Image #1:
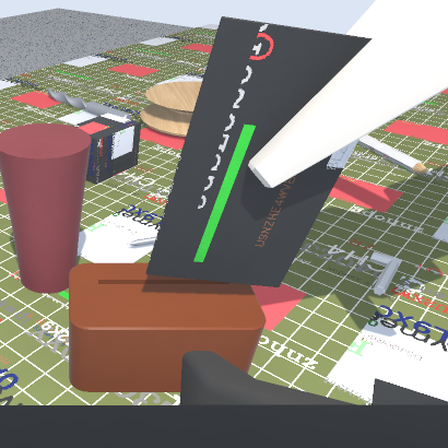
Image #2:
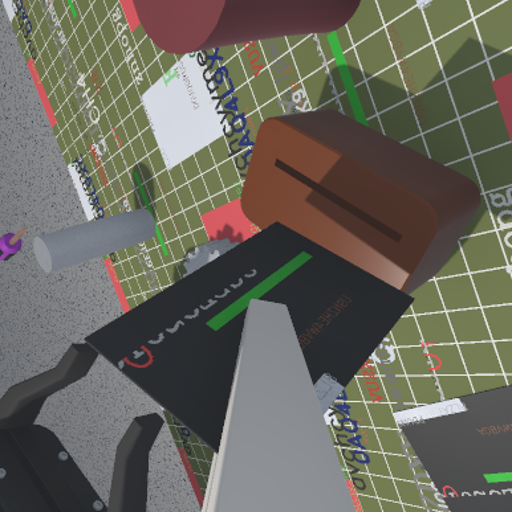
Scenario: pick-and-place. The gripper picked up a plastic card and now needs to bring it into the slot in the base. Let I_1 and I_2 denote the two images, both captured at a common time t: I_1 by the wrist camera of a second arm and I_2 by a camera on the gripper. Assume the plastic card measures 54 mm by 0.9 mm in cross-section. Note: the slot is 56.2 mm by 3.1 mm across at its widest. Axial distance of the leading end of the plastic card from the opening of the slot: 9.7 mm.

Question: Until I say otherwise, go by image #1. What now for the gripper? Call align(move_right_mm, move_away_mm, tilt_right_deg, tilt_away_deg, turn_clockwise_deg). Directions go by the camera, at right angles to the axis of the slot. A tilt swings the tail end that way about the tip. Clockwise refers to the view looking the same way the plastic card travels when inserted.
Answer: align(-19.0, 7.6, -8, -1, 1)
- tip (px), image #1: [212, 280]
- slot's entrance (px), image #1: [164, 282]
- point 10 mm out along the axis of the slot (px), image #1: [167, 262]
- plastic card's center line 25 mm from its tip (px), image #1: [235, 225]
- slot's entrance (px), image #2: [333, 197]
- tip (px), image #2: [341, 258]
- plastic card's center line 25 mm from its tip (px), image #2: [304, 289]
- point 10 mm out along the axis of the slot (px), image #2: [316, 203]
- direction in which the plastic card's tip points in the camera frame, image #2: [0.62, -0.40, 0.68]
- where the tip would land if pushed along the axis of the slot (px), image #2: [356, 250]
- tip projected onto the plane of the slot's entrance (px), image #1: [208, 300]
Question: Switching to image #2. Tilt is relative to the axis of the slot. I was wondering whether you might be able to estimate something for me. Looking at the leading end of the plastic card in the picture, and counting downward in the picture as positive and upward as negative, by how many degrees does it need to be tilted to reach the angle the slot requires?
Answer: +7.0°
